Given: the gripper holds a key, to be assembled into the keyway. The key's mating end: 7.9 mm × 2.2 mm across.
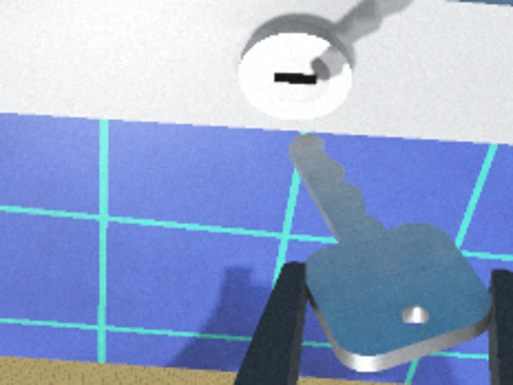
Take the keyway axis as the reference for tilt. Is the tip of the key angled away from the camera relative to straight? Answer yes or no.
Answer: yes
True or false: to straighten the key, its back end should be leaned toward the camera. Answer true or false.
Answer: false
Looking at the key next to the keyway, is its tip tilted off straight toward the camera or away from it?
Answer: Its tip is tilted off away from the camera.
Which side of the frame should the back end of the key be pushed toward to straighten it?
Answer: Left
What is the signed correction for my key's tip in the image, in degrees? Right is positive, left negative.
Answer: 19.7°
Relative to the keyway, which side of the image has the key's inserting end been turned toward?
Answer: Left
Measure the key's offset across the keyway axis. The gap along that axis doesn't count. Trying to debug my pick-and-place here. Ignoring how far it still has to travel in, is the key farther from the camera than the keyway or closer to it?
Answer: Farther
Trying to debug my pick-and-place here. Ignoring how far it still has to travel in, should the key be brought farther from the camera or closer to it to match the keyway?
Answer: Closer
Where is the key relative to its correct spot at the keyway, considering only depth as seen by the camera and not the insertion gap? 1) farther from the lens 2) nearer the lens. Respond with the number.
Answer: 1
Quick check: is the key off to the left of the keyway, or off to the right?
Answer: It's off to the right.
